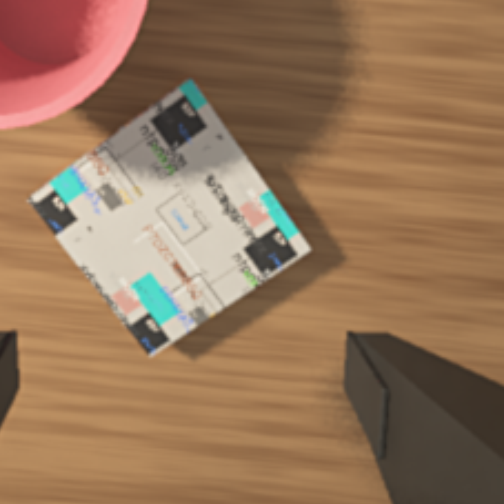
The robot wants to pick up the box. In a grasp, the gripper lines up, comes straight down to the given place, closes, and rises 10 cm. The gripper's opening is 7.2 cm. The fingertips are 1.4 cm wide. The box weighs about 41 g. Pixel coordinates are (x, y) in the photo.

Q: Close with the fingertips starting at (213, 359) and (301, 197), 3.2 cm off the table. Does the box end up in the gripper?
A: No
